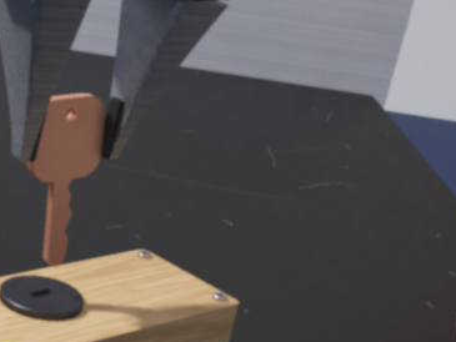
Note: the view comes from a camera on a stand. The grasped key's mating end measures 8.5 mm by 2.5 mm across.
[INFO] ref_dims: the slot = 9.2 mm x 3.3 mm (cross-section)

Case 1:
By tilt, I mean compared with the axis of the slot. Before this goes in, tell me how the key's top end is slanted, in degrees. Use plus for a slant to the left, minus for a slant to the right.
+4°
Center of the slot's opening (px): (41, 293)
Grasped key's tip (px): (54, 265)
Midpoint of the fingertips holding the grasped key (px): (66, 157)
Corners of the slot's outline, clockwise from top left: (28, 293), (49, 288), (55, 292), (34, 297)
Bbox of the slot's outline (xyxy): [28, 288, 55, 297]
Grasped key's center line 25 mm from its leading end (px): (61, 193)
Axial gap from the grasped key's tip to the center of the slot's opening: 10.8 mm
